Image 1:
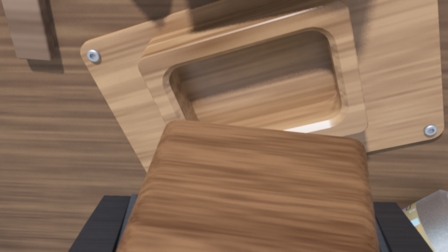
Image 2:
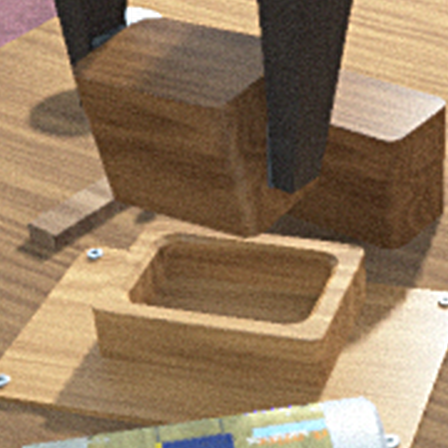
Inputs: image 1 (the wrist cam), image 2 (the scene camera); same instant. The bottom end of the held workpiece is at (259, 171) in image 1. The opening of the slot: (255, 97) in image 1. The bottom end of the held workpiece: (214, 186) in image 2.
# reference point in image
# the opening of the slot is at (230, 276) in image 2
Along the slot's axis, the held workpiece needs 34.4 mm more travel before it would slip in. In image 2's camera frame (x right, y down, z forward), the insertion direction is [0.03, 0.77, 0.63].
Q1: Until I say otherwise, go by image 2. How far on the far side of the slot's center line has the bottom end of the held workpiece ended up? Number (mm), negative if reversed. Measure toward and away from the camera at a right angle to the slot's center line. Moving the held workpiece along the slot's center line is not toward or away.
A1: -5
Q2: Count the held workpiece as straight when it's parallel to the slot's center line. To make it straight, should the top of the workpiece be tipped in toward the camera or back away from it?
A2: It should be tipped 2 degrees back away from the camera.
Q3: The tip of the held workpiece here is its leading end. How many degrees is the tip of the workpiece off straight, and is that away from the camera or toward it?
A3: 2°, away from the camera
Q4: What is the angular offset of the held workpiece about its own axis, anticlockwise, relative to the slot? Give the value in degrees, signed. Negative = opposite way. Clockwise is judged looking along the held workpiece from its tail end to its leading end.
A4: -20
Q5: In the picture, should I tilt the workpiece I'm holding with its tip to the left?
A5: Yes
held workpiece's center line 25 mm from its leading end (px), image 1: (250, 245)
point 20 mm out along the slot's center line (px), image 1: (254, 129)
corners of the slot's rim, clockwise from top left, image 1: (162, 73), (326, 28), (345, 119), (198, 152)
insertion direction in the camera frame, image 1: [0.08, -0.57, 0.82]
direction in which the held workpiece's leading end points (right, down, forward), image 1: [0.15, -0.66, 0.74]
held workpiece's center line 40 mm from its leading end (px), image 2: (180, 62)
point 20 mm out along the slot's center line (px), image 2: (224, 220)
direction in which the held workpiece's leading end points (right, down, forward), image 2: [0.16, 0.73, 0.67]
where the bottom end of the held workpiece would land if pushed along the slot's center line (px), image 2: (225, 286)
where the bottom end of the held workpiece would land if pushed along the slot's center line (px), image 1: (259, 108)
